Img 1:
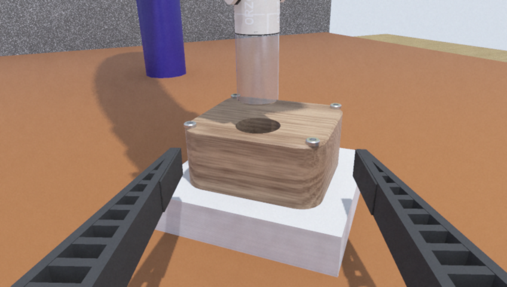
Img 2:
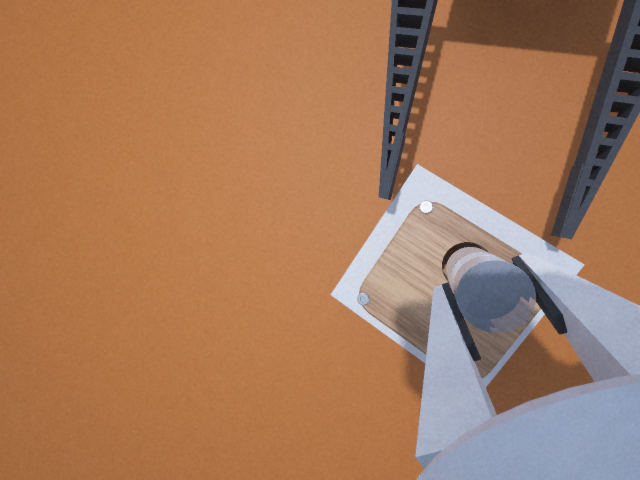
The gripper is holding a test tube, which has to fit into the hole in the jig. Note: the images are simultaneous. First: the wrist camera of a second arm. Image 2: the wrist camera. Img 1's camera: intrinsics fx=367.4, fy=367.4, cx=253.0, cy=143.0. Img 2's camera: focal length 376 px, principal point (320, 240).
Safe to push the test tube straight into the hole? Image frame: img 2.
Yes. It's lined up and straight, so push it straight in.
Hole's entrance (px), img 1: (258, 125)
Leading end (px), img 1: (257, 100)
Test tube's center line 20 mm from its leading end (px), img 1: (257, 61)
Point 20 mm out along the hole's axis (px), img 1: (257, 89)
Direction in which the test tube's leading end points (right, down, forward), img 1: [0.01, 0.92, 0.40]
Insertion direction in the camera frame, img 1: [0.01, 0.92, 0.39]
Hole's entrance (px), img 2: (467, 266)
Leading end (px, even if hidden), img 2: (470, 269)
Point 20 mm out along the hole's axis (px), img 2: (471, 271)
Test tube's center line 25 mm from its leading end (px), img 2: (476, 277)
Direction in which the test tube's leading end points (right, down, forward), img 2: [0.27, -0.04, 0.96]
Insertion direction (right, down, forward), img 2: [0.28, -0.04, 0.96]
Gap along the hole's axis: 1.4 cm
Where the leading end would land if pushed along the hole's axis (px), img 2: (467, 266)
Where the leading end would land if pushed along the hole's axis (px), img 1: (257, 125)
